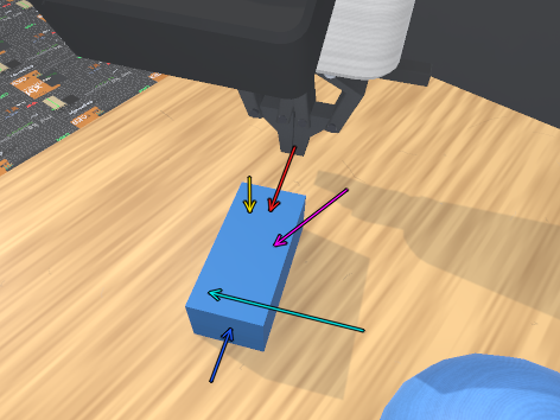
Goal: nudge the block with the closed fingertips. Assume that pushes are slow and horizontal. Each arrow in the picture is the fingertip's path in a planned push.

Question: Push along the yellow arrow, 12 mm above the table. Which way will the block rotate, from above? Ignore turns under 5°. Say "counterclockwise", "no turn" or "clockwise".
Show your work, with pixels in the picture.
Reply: The push goes from [249, 177] to [249, 211].
In the picture, it goes mostly down.
The center of mass is at [252, 261].
The push's line passes through the center of mass.
Pushing down, through the center of mass, slides it with almost no turn.
Answer: no turn
